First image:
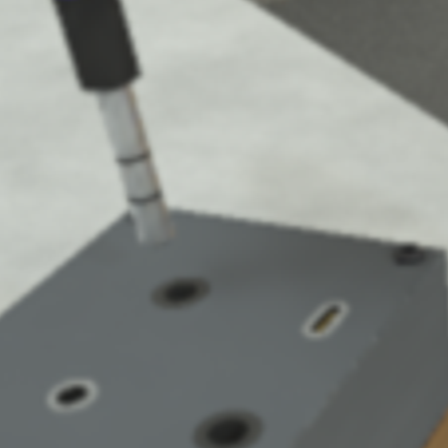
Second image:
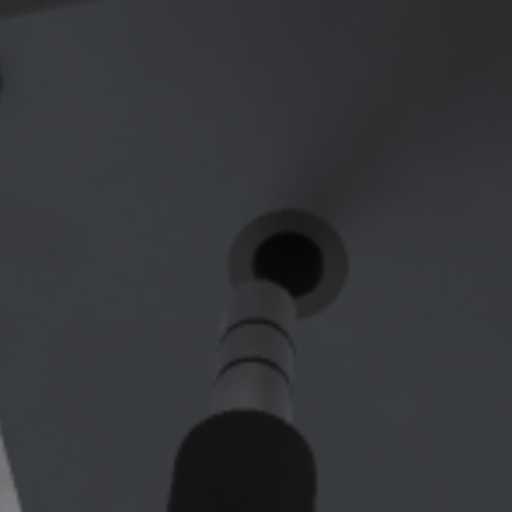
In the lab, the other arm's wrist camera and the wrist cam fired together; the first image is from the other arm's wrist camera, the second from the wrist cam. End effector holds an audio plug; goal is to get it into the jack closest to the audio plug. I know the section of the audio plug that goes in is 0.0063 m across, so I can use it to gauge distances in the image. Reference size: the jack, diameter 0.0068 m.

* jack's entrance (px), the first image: (180, 292)
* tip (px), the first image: (158, 241)
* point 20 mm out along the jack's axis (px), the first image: (155, 195)
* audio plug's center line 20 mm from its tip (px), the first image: (127, 137)
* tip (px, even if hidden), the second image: (260, 308)
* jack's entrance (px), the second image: (288, 265)
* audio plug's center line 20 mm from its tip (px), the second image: (250, 412)
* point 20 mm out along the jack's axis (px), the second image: (294, 358)
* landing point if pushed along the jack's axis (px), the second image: (258, 263)
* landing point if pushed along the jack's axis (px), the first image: (170, 288)
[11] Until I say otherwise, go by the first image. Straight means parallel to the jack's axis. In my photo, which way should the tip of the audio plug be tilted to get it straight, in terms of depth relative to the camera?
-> Away from the camera
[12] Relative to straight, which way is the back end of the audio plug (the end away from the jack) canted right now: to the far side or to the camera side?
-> Far side
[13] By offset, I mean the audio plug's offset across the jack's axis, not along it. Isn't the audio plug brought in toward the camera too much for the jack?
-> No
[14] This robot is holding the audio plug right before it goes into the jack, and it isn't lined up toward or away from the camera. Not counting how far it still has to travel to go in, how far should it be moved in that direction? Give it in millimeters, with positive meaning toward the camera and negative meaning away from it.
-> +2 mm
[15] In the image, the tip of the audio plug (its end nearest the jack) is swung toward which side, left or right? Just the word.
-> right
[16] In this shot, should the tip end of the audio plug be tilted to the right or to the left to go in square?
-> It should be tilted to the left.
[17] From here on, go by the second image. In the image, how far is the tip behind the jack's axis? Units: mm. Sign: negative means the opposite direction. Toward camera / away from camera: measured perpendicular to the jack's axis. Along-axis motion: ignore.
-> 0
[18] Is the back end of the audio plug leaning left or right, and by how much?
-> Left, 3°
